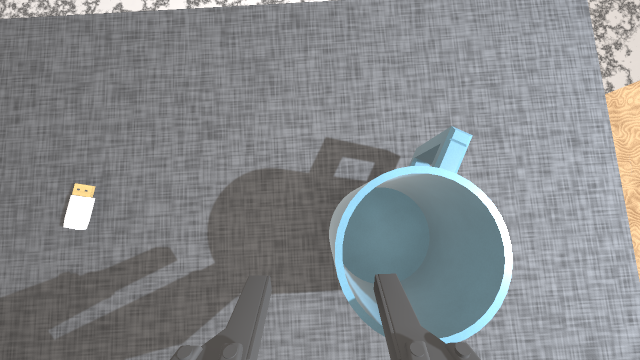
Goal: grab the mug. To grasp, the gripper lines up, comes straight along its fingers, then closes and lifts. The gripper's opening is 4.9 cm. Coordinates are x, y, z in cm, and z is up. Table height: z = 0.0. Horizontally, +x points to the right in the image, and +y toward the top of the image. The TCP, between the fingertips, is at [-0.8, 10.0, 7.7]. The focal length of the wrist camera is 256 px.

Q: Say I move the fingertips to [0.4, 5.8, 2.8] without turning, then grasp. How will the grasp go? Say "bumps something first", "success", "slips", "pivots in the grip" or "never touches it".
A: never touches it

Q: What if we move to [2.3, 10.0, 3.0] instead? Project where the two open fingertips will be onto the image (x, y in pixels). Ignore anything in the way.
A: [331, 262] and [406, 261]

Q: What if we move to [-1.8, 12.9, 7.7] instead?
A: [251, 220] and [351, 218]

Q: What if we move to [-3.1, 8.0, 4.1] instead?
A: [244, 300] and [325, 299]

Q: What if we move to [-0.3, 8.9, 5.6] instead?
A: [286, 293] and [375, 292]

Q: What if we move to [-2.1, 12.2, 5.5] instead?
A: [255, 232] and [341, 231]

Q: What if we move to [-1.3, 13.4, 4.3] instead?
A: [274, 210] and [353, 209]

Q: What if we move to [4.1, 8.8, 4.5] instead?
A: [364, 288] and [446, 287]
